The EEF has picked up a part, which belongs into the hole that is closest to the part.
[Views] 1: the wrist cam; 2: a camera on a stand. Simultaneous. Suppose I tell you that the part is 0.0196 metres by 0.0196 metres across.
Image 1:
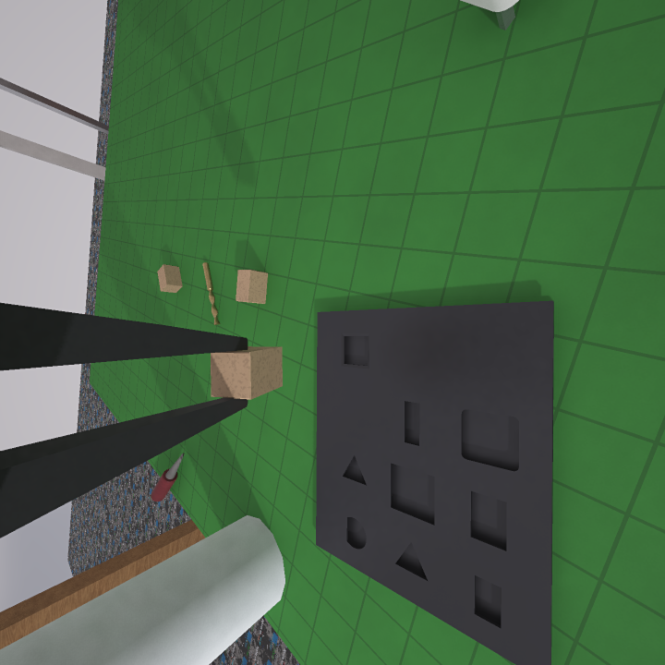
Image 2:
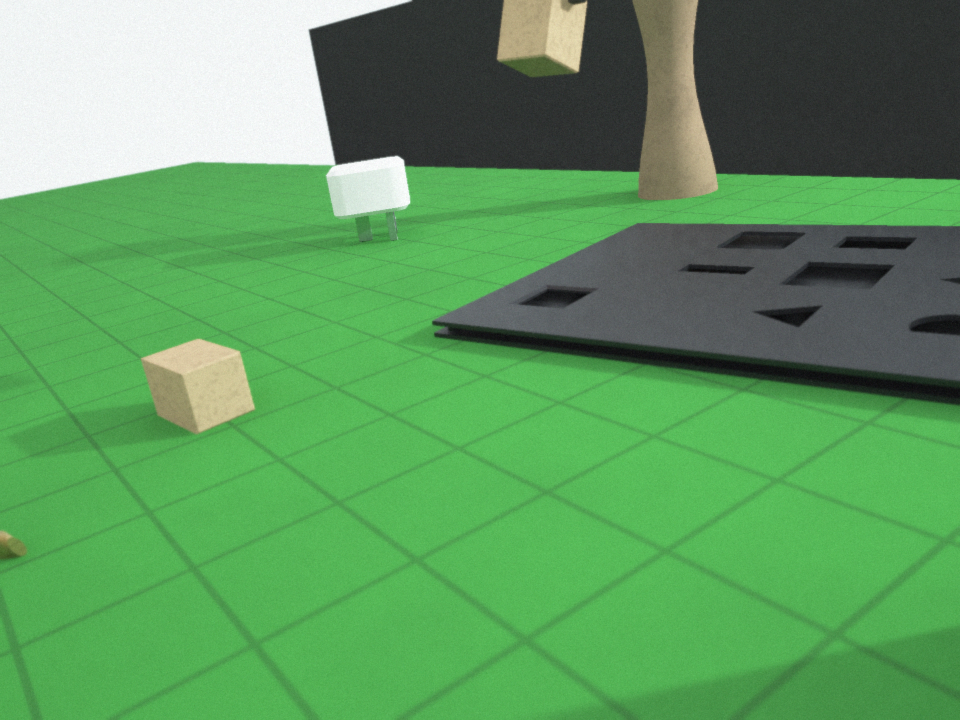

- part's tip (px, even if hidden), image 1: (265, 365)
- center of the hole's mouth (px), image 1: (354, 350)
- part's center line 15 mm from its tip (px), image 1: (248, 370)
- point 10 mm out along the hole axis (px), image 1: (346, 351)
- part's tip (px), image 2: (537, 67)
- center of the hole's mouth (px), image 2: (554, 296)
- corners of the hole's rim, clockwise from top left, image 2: (515, 302), (547, 286), (592, 289), (561, 306)
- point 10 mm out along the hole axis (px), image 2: (551, 270)
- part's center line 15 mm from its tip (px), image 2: (543, 21)
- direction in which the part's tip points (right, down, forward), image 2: [-0.12, 0.99, 0.07]
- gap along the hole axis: 80.2 mm
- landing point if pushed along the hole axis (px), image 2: (563, 296)
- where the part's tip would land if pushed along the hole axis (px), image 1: (355, 356)
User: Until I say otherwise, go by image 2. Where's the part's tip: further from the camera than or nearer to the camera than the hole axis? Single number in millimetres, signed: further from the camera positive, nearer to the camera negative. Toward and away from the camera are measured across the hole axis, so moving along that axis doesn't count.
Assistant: -2.3
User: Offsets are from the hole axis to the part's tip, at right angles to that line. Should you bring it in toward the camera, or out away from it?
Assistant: Out away from it
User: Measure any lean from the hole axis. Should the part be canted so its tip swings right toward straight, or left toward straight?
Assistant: Right
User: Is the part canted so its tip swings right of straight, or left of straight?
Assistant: Left
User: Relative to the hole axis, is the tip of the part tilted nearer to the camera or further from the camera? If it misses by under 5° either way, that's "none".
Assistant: nearer
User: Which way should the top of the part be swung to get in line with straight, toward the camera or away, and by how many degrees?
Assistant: Toward the camera, 17°
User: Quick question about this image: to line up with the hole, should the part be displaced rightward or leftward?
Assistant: It should be displaced leftward.
